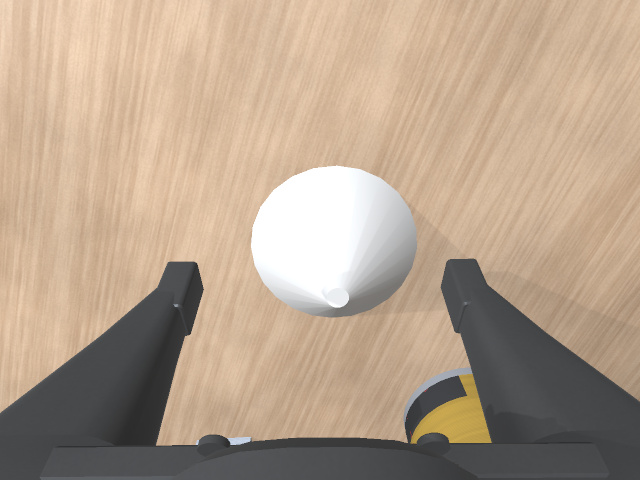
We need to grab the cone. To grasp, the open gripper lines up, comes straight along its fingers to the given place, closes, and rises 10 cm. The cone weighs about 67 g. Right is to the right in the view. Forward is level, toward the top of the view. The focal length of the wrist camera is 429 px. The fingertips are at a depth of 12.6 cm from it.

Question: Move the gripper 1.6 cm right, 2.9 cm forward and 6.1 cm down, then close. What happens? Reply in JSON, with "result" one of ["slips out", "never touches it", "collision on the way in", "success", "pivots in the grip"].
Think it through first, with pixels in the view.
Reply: Open fingertips: [271, 138] and [450, 137]
Their height above the table: 0.7 cm
Way in: clear.
Between the pads: nothing. They close 1.1 cm to the side of it.
Answer: {"result": "never touches it"}

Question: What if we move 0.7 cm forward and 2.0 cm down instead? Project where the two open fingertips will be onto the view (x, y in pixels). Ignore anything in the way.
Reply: [213, 228] and [429, 226]

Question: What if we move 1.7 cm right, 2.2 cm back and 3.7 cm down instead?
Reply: [274, 280] and [454, 278]

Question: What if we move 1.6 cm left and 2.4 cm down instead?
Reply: [172, 242] and [377, 240]

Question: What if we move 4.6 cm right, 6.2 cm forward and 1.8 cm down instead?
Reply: [358, 44] and [617, 41]

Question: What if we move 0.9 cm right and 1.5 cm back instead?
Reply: [235, 319] and [466, 317]

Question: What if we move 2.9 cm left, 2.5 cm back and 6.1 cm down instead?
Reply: [177, 260] and [335, 258]

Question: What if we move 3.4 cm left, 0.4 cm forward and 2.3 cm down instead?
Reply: [117, 235] and [326, 233]

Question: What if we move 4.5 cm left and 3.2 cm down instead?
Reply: [99, 234] and [295, 232]
